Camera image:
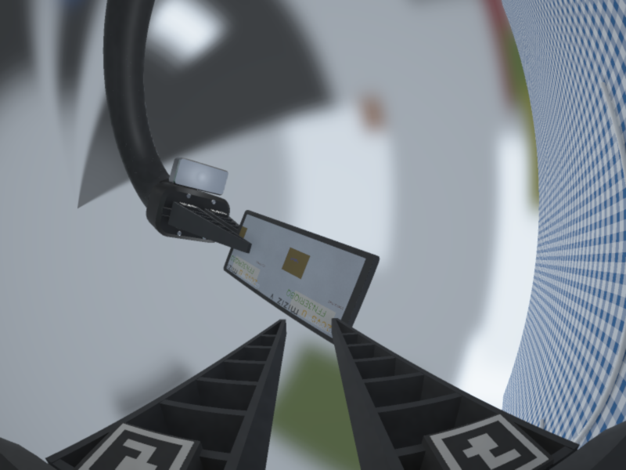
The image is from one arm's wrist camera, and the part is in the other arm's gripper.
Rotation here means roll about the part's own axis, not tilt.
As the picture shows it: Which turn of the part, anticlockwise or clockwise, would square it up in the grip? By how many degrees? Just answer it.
8 degrees anticlockwise
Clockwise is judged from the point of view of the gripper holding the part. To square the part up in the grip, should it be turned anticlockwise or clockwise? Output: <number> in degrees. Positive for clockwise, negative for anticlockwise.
+8
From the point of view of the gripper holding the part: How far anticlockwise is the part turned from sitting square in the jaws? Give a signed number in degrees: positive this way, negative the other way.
+8
